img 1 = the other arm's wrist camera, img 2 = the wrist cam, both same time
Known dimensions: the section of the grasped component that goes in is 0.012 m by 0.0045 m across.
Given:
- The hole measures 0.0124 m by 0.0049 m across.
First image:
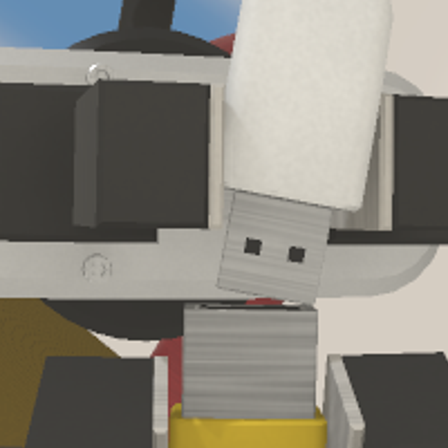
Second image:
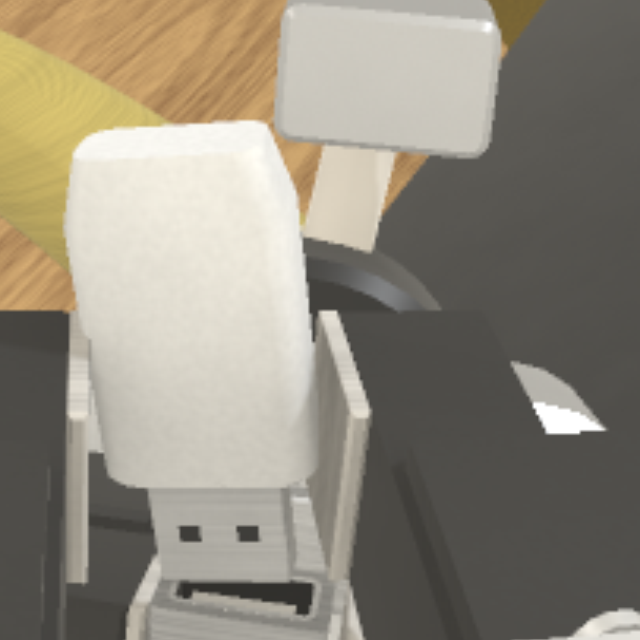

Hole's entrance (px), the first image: (250, 307)
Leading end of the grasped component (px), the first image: (264, 296)
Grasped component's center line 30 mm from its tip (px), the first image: (309, 54)
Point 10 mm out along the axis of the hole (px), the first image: (251, 226)
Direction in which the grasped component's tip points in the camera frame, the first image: [-0.19, 0.98, -0.03]
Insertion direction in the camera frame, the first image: [-0.02, 1.00, -0.04]
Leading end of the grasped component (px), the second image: (230, 568)
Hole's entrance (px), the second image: (245, 590)
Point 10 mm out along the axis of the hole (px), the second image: (253, 504)
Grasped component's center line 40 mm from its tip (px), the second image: (173, 164)
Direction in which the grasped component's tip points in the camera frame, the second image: [0.15, 0.95, 0.26]
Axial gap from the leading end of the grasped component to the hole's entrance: 1.5 mm
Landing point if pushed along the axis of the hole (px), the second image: (229, 581)
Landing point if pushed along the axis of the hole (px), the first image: (264, 308)
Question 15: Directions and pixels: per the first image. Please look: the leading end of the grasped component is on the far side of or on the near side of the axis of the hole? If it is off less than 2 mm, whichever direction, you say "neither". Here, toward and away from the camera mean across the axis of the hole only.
neither
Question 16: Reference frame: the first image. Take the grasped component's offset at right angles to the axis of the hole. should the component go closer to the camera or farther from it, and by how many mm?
farther from the camera, 0.9 mm
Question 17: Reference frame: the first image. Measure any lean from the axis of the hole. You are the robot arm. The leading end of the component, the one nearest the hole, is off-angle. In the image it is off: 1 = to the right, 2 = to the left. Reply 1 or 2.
2
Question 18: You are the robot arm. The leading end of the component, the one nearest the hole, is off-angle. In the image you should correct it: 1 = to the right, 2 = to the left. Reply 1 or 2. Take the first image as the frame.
1
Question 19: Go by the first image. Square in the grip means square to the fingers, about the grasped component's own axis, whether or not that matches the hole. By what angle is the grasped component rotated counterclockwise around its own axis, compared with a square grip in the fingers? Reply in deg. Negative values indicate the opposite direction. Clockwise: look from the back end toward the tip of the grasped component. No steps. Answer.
-15.2
